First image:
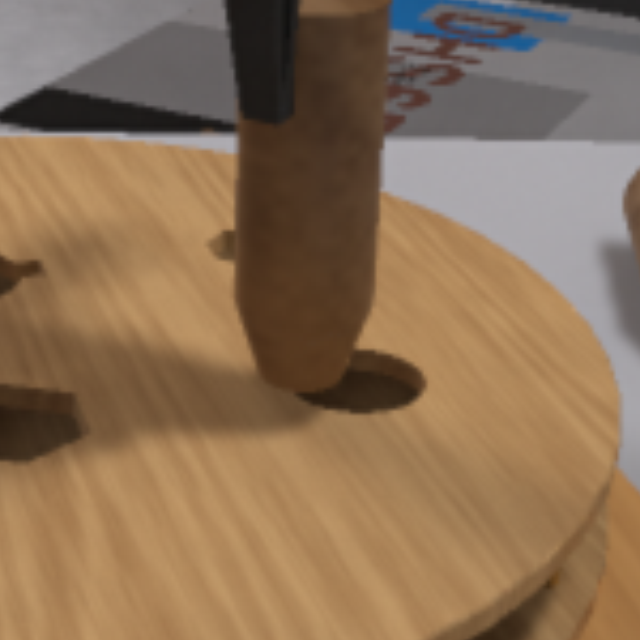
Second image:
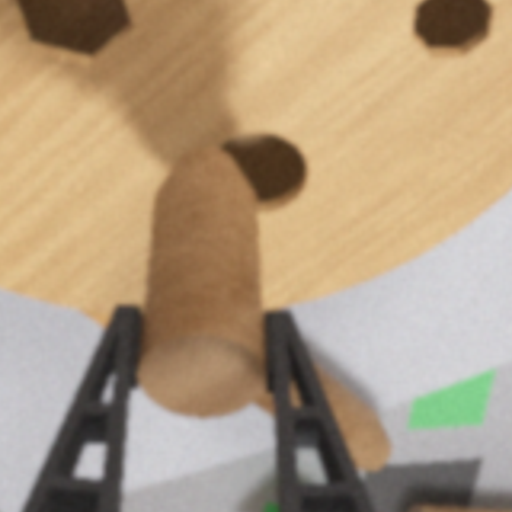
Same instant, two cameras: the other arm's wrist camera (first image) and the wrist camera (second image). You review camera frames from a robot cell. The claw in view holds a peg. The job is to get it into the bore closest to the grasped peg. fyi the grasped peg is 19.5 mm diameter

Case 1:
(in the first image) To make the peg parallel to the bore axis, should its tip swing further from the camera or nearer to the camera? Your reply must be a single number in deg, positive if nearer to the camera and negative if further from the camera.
0
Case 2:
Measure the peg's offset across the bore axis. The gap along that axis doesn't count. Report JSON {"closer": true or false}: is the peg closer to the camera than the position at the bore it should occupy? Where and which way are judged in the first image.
{"closer": true}
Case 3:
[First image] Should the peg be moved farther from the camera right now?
Yes
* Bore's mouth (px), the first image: (355, 379)
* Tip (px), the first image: (300, 372)
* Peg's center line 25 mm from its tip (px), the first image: (307, 208)
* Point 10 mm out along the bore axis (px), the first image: (359, 317)
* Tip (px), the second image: (206, 171)
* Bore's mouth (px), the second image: (257, 173)
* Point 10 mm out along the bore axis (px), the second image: (259, 204)
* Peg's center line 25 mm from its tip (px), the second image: (204, 253)
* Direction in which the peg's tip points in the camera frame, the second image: [-0.04, -0.45, 0.89]
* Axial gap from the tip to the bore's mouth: 4.7 mm
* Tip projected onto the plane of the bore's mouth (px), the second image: (206, 157)
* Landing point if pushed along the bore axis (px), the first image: (299, 402)
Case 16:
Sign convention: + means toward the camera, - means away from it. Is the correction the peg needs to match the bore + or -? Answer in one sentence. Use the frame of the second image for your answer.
The correction is -.
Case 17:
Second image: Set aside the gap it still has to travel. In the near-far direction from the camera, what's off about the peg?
It's too near the camera.
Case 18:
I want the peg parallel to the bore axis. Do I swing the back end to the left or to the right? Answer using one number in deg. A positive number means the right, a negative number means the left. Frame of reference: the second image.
0
